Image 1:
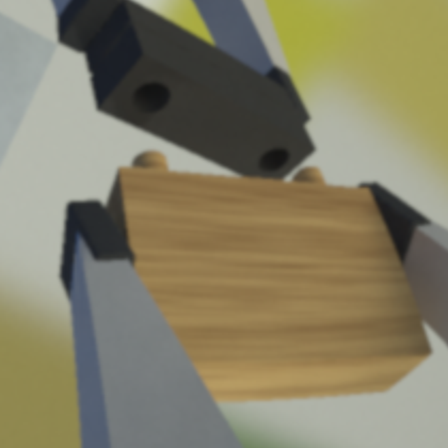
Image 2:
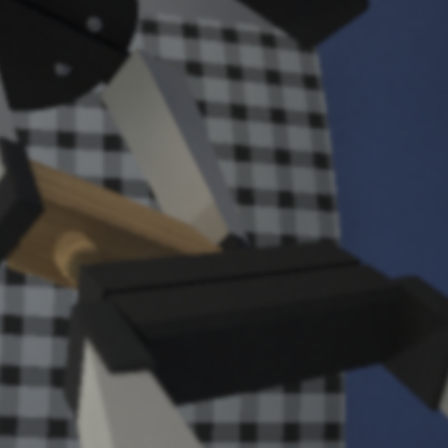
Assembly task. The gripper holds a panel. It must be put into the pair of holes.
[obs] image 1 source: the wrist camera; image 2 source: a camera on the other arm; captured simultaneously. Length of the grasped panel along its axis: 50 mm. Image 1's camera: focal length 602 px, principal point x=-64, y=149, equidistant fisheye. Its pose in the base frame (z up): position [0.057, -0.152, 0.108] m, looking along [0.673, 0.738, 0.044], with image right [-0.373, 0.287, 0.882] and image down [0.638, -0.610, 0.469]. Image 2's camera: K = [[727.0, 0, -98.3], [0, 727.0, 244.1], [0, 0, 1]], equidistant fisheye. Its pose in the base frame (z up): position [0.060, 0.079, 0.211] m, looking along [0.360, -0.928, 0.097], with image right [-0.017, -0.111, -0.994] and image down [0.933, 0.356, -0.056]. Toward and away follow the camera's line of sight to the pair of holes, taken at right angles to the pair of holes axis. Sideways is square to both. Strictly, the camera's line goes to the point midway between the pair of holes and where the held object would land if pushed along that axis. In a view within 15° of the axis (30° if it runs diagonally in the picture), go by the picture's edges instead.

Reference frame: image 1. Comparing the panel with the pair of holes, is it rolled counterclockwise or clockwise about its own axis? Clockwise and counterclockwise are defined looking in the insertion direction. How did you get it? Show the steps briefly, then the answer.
Across its leading end, its midline runs from x=131, y=160 to x=318, y=177
Matched to the pair of holes, that would run from x=151, y=128 to x=295, y=203
So it's rolled about 23° counterclockwise
Answer: counterclockwise

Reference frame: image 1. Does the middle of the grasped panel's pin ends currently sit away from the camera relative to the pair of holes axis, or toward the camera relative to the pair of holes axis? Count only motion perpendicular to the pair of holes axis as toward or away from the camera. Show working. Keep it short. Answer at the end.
Image 1: leading end at x=231, y=169, pair of holes at x=218, y=131
Image 2: leading end at x=169, y=298, pair of holes at x=211, y=291
Let g be the gap along the axis, d the offset away from image 1's camera, and s the offset to the right in image 1
s ≈ -0.2 mm
In image 1 it looks 8.7 mm out along the axis: 0.74 g + 0.67 d = 8.7
In image 2 it looks 6.1 mm across the axis (down is positive): 0.93 d - 0.36 s = 6.1
Solving: g = 5.9 mm, d = 6.5 mm
Answer: away

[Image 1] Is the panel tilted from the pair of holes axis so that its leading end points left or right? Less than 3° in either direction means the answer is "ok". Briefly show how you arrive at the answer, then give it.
Leading end at x=231, y=169
50 mm back along its center line: x=286, y=380
If it were straight, that would be at x=296, y=382
The difference has a component of 8.8 px left
At about 5.7 px/mm, that's 8.8 / 5.7 = 1.5 mm
Its rear end leans asin(1.5 / 50) = 2° that way, so its leading end points right
Answer: ok

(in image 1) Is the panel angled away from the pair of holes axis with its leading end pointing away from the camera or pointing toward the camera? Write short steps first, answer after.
If it were straight, the panel would be seen about 52° from end-on
It's seen about 49° from end-on
Its rear end leans 52 - 49 = 3° toward the camera, so its leading end points away from the camera
Answer: away
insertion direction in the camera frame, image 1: [0.05, -0.71, 0.70]
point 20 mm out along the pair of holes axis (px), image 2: x=163, y=252
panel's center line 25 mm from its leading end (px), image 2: x=123, y=250
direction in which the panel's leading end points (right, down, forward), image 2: [0.09, 0.36, -0.93]
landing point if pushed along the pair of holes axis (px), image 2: x=183, y=311
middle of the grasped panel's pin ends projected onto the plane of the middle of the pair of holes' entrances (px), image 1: x=224, y=149

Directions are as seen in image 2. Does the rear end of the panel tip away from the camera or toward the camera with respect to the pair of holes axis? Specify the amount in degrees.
away, 3°

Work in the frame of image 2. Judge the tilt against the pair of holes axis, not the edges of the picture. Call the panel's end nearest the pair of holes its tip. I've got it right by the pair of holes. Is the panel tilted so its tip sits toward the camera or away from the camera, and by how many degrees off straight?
Tip toward the camera, 3°
